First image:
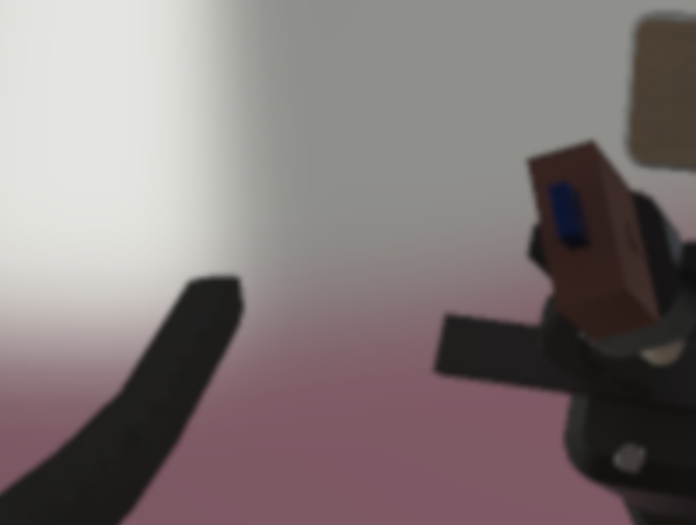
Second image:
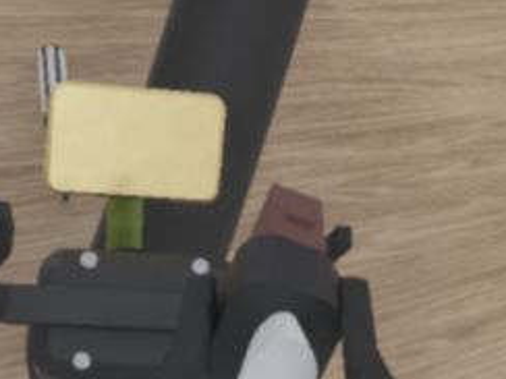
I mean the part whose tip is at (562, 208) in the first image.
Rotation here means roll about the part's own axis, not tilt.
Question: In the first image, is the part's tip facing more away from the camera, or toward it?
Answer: Toward
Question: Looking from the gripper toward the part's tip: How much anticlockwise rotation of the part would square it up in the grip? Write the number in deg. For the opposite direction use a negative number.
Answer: 22
